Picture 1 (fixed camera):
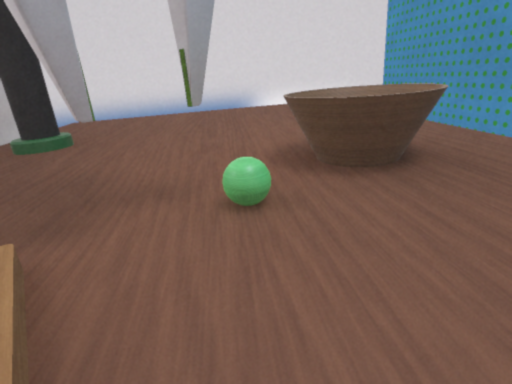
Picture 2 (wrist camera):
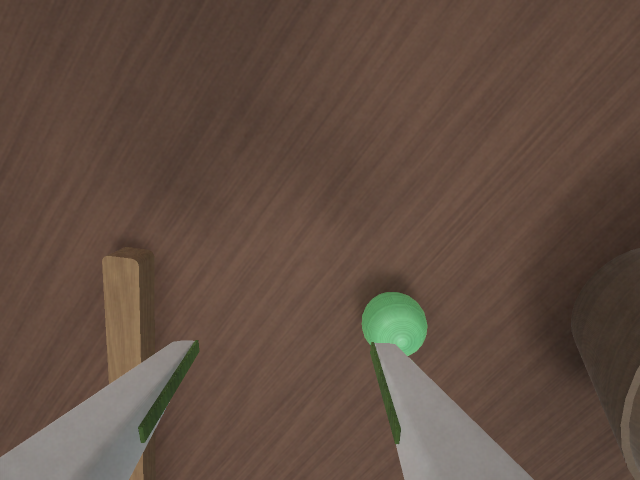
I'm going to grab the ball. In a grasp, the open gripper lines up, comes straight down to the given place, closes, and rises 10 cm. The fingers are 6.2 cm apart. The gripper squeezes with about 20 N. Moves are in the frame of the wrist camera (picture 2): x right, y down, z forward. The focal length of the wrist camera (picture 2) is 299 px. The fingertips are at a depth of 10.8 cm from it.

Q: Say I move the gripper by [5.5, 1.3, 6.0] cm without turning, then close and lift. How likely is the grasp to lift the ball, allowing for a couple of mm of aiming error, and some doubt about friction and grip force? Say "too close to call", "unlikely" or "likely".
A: likely
